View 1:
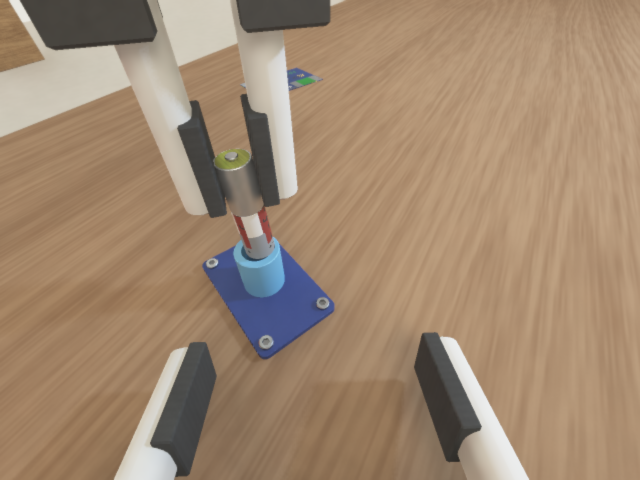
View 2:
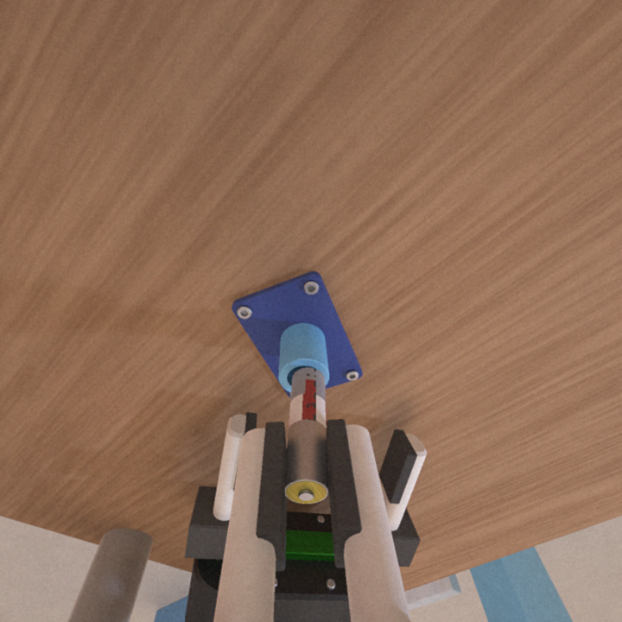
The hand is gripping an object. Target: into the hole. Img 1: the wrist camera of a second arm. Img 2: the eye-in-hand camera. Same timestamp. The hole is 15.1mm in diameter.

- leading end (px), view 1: (260, 247)
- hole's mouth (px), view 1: (256, 249)
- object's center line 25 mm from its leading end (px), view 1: (248, 209)
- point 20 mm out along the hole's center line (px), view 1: (249, 219)
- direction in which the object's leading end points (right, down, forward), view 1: [0.06, 0.67, 0.74]
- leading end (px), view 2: (308, 378)
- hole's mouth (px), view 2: (304, 378)
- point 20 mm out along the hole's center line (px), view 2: (305, 415)
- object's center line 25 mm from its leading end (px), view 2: (307, 426)
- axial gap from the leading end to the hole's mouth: 0.5 mm
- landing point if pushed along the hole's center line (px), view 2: (308, 378)
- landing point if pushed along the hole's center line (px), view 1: (260, 248)

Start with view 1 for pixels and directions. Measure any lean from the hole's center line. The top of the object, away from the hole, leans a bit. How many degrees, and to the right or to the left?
3° to the left

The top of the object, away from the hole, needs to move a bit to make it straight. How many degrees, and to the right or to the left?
3° to the right
